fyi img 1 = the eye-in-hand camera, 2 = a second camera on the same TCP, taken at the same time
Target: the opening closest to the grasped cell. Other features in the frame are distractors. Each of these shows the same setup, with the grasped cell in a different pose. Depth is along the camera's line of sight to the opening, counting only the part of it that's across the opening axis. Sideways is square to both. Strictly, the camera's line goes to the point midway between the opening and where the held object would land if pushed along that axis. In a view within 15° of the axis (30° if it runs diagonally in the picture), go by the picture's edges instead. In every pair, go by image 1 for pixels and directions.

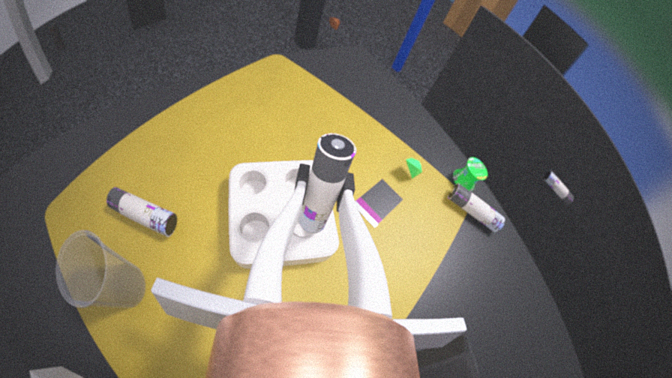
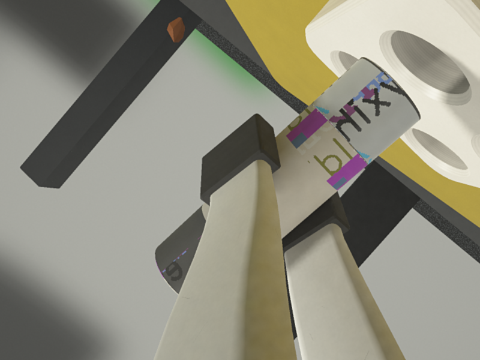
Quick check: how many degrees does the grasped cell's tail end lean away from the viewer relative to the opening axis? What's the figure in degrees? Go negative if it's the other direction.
12
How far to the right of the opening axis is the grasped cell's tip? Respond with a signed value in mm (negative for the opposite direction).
5
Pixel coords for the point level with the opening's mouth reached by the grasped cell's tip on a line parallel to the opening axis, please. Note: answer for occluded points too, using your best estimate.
x=310, y=226
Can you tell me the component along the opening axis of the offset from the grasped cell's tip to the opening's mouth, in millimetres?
9 mm

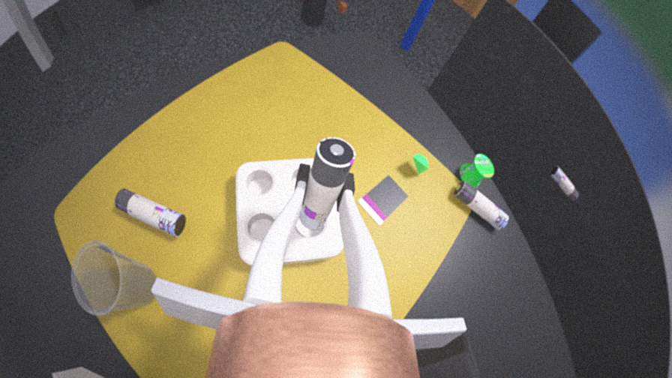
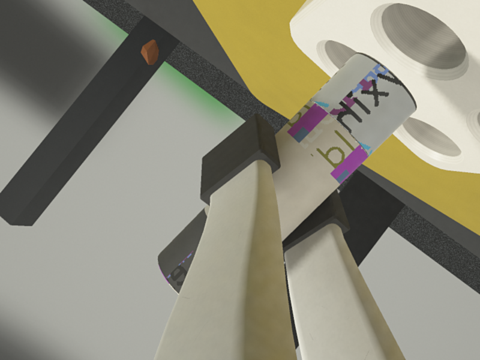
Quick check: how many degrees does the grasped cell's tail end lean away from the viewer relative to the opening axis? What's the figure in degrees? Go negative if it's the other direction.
12
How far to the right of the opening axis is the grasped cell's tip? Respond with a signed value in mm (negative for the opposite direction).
0
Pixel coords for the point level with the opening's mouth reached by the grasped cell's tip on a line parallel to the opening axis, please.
x=311, y=222
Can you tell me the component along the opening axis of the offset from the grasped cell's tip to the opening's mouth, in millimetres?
11 mm

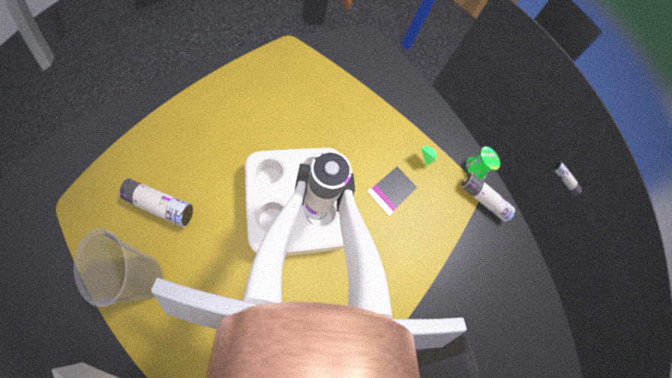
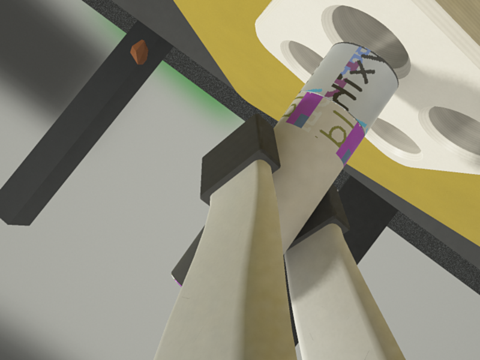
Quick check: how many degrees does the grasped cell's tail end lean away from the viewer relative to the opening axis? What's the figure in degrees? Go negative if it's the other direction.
-4
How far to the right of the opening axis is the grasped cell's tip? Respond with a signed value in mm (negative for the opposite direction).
-5
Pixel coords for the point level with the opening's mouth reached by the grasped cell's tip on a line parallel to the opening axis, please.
x=315, y=208
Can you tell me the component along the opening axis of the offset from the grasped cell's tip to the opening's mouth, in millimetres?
3 mm

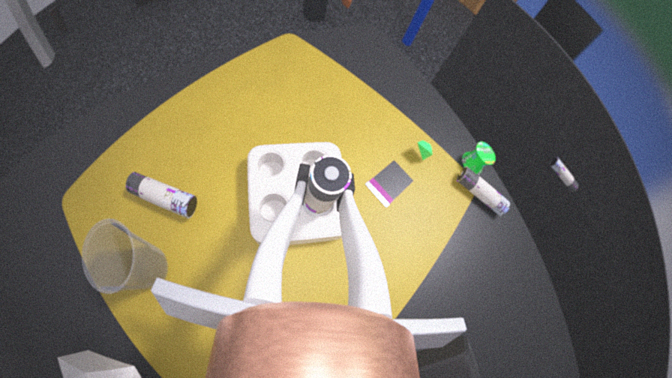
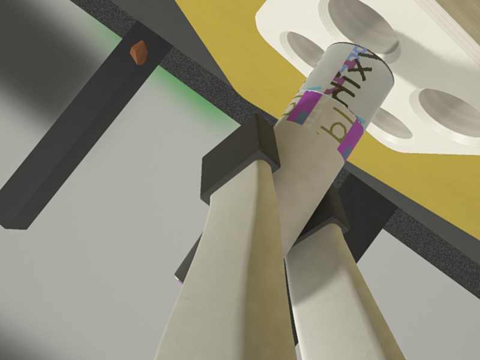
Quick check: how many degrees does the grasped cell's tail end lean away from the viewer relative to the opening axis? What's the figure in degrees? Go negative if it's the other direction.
-7
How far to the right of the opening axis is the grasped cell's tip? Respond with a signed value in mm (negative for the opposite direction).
-3
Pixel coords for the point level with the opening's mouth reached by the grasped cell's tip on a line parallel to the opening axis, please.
x=314, y=207
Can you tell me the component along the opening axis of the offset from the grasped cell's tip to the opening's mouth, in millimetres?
8 mm

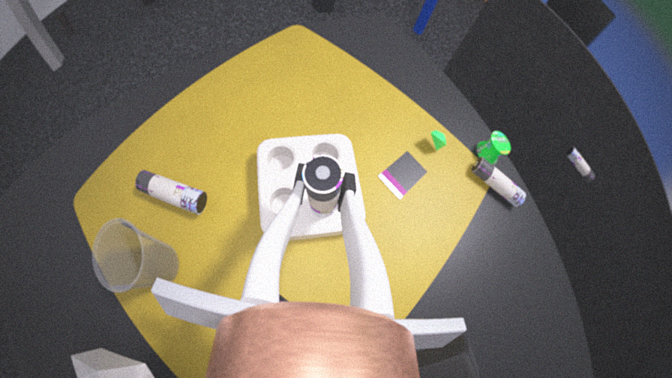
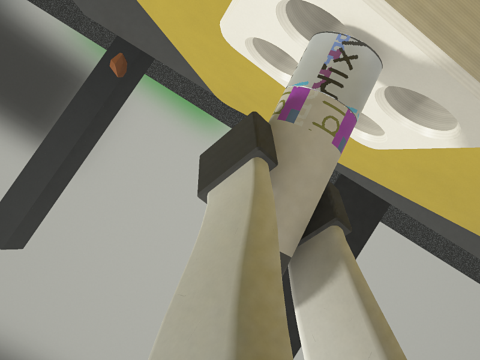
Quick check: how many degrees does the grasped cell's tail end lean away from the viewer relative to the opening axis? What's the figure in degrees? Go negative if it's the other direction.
-6
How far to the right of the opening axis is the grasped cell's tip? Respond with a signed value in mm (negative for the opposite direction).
-4
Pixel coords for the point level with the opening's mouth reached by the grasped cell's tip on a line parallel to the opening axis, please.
x=323, y=205
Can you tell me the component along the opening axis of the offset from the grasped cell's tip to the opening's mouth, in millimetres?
2 mm
